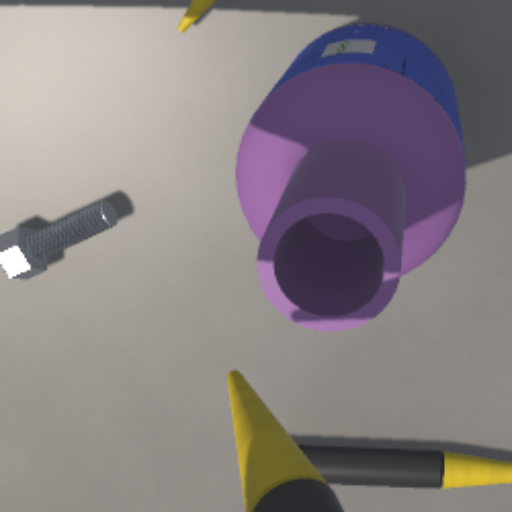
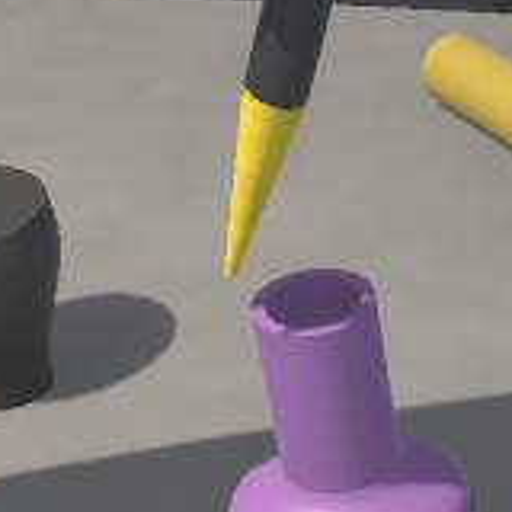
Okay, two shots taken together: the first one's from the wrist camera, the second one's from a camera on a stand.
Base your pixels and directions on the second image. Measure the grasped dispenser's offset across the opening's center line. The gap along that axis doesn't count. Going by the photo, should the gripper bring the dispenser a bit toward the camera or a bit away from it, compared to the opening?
A bit away from the camera, 11.1 mm.

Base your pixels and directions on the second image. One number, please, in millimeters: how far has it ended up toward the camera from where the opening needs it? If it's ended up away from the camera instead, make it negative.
+11.1 mm

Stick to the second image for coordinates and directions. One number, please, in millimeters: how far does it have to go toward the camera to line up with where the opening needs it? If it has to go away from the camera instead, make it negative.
-11.1 mm

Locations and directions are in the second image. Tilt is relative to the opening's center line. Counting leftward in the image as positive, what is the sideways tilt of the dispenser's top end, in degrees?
-21.9°

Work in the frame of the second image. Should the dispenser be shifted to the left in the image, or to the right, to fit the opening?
It should be shifted to the right.

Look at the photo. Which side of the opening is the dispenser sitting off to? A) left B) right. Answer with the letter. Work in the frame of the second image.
A
